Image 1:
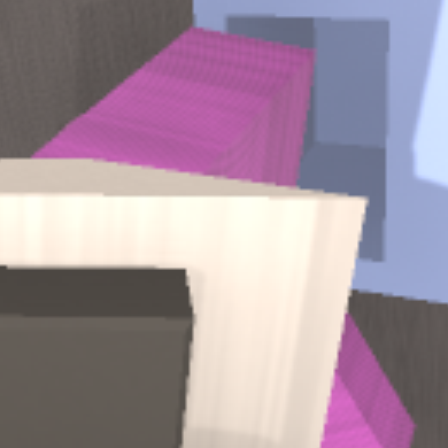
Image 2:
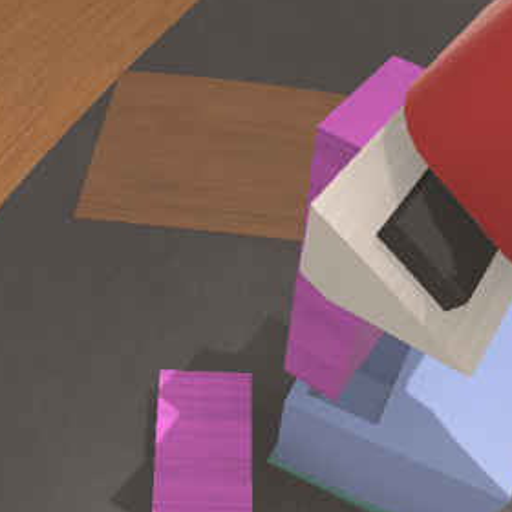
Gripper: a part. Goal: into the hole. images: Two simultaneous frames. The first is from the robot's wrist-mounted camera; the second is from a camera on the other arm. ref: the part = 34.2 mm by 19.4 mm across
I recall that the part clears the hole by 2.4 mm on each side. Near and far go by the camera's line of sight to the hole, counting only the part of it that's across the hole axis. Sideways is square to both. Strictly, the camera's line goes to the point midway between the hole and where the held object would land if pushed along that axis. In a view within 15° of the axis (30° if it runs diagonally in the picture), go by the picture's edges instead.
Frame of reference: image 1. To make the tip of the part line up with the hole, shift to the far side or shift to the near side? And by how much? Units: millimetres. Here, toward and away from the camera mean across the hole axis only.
Near side, 6.5 mm
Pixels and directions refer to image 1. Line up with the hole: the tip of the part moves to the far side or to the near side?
Near side
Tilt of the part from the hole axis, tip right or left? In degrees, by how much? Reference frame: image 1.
0°
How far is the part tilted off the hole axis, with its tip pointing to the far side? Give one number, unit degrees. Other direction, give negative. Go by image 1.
0
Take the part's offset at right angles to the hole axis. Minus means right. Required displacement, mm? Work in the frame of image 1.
-7.6 mm
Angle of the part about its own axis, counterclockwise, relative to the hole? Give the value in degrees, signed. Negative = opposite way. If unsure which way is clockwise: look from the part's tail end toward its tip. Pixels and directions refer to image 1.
-9
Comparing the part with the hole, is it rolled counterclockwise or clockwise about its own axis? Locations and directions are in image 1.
Clockwise
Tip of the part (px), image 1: (240, 141)
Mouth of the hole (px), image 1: (306, 141)
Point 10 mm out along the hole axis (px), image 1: (284, 167)
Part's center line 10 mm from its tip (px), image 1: (217, 167)
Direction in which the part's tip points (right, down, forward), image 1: [0.50, -0.47, 0.73]
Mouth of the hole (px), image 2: (364, 361)
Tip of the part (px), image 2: (337, 347)
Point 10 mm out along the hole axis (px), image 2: (370, 345)
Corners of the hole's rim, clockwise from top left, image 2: (353, 303), (417, 331), (376, 425), (307, 393)
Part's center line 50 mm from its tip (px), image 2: (363, 251)
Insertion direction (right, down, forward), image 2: [-0.01, 0.55, 0.83]
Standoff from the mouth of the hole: 1.4 mm
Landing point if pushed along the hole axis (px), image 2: (336, 349)
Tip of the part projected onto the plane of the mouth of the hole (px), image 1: (244, 137)
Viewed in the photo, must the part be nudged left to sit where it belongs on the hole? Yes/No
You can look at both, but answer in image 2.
No
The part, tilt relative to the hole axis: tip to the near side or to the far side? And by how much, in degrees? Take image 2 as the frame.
0°
